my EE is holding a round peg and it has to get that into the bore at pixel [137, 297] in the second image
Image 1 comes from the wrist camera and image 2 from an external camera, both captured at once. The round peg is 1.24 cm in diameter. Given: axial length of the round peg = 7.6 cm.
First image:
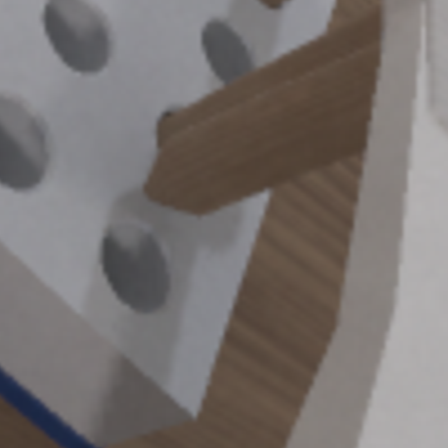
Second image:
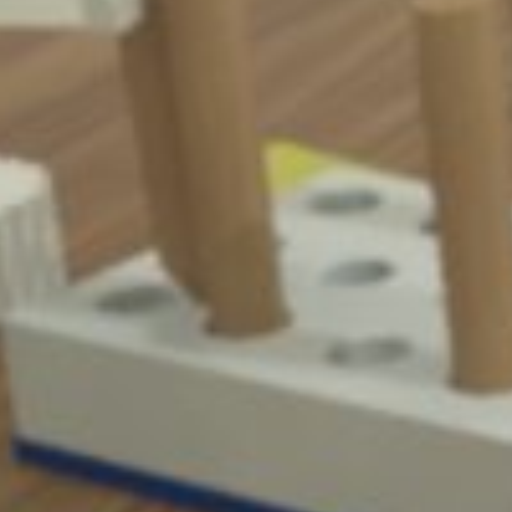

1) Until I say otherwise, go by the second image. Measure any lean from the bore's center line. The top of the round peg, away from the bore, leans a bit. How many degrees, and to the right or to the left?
2° to the left
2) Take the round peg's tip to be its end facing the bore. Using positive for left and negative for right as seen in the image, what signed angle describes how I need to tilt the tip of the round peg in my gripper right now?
2°
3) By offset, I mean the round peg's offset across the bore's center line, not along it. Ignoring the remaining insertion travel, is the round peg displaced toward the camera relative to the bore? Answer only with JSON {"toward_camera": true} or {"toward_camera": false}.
{"toward_camera": true}
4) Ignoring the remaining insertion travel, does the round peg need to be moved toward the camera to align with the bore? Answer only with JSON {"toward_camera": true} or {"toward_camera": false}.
{"toward_camera": false}
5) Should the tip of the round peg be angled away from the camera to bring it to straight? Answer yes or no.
no
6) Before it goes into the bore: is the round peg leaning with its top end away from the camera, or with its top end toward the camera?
toward
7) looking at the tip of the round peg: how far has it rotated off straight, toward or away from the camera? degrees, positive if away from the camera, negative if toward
+2°
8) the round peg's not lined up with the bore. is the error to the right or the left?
to the right
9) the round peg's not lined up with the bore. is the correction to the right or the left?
to the left
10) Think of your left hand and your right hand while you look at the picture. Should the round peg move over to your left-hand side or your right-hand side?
It should move over to the left-hand side.
